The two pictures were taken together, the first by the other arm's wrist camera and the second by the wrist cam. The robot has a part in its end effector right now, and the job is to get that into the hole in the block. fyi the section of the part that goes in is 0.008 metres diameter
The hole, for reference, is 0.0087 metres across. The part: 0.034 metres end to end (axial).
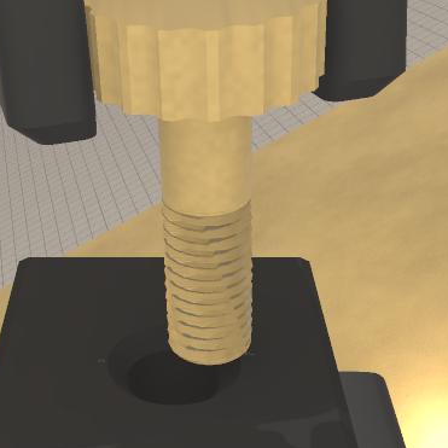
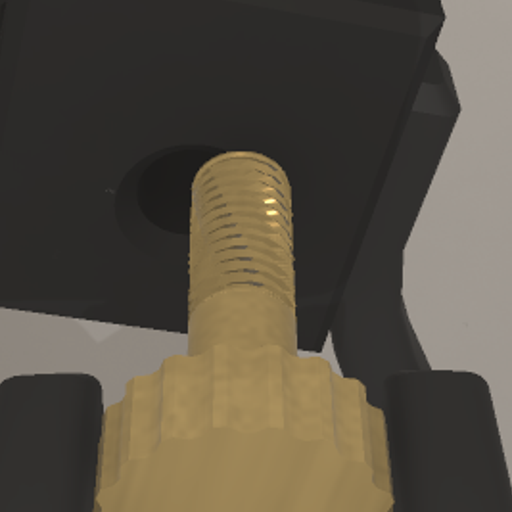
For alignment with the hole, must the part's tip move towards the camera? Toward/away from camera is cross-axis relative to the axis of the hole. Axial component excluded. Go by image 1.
yes
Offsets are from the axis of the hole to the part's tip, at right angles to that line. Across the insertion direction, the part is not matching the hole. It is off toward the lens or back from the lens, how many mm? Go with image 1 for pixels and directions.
Back from the lens, 3.1 mm.
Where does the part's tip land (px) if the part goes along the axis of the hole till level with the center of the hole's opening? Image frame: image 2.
(240, 184)
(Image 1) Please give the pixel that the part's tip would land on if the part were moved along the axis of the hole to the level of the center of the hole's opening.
(210, 343)
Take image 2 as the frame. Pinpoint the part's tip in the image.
(240, 187)
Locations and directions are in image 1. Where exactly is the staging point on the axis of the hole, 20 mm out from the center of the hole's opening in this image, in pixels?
(175, 164)
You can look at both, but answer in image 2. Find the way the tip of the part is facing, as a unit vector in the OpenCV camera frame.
[-0.01, -0.61, 0.79]
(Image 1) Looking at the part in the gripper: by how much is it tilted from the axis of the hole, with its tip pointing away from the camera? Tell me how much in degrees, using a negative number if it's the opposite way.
3
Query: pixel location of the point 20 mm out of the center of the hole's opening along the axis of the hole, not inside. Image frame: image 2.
(200, 380)
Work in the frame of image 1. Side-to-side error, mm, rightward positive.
3.3 mm
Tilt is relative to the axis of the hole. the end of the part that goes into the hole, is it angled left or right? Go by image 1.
right
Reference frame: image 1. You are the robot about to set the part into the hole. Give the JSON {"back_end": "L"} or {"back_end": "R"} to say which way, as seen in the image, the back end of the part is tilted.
{"back_end": "L"}
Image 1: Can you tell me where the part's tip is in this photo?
(210, 340)
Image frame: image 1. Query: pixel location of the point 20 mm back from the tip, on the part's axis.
(205, 150)
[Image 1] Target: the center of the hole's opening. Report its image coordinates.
(174, 362)
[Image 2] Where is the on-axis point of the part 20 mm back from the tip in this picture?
(242, 368)
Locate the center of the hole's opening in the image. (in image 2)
(190, 206)
